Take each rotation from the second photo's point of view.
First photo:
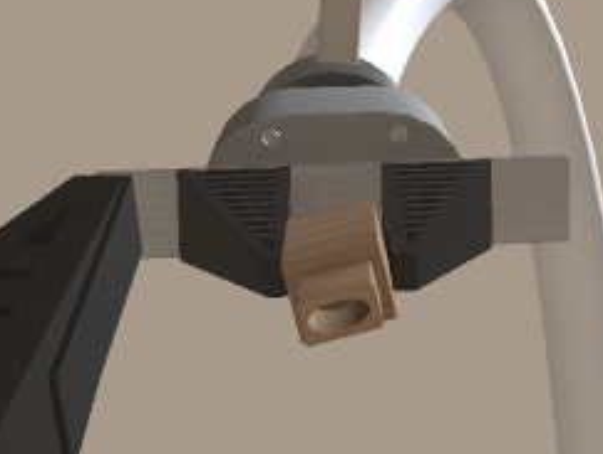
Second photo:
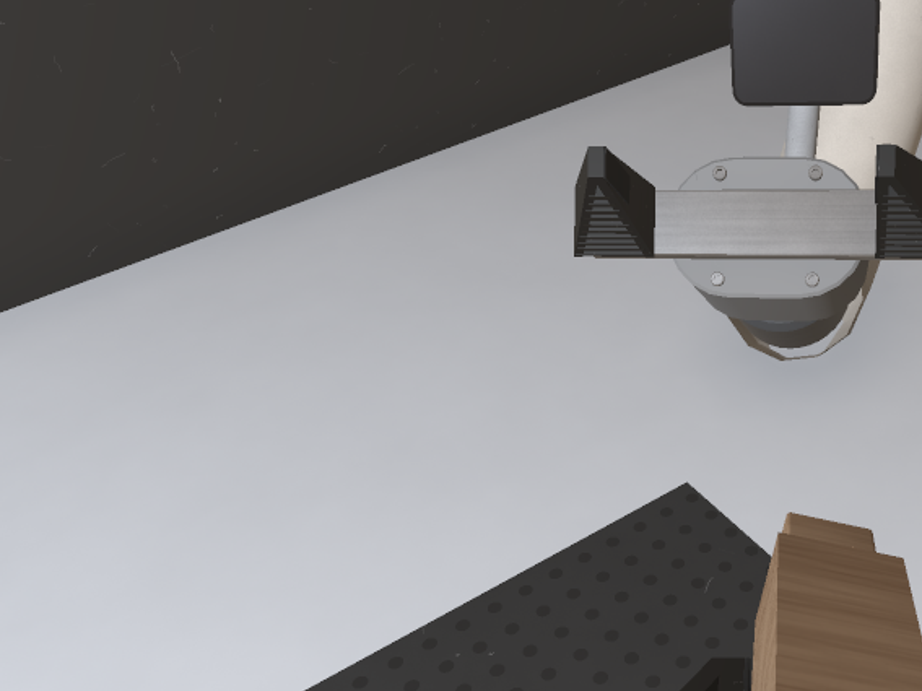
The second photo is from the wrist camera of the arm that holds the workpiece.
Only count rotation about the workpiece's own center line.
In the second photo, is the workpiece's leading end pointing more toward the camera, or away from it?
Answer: away
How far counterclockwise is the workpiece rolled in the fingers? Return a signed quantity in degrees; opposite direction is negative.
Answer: -12.7
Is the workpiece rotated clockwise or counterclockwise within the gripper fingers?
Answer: clockwise
